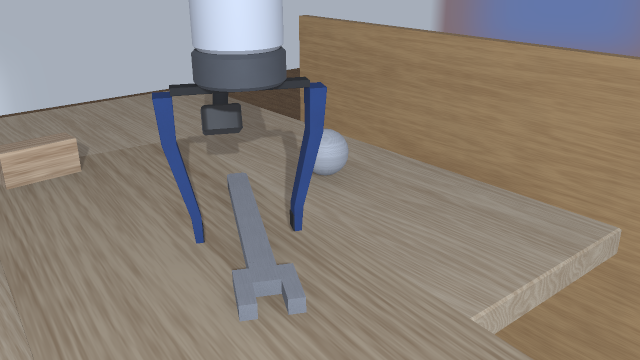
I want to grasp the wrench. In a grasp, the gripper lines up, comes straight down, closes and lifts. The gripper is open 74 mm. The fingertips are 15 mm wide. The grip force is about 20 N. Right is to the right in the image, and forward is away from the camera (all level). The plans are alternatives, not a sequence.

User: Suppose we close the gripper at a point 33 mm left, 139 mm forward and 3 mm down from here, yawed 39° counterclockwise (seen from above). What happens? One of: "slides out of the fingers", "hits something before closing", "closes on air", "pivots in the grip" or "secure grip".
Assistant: slides out of the fingers

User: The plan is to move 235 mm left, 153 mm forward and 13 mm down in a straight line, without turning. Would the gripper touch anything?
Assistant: Yes

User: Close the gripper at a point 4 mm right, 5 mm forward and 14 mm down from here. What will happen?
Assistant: A finger hits the table on the way in.

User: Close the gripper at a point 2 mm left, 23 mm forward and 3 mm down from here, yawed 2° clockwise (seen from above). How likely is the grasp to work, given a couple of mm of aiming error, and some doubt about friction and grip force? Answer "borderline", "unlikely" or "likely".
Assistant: likely

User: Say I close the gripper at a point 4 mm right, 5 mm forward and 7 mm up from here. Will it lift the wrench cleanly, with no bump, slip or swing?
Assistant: No.

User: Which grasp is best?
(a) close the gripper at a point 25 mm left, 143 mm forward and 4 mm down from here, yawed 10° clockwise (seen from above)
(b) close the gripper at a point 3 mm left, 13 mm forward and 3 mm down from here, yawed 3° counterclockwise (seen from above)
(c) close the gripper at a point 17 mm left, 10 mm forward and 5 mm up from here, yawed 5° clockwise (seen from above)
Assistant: (b)

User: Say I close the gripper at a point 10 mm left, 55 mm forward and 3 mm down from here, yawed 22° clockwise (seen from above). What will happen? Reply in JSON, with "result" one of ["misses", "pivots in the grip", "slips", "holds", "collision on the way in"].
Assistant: {"result": "pivots in the grip"}

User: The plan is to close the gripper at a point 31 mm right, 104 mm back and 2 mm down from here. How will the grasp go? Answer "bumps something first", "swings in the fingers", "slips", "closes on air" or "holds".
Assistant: swings in the fingers
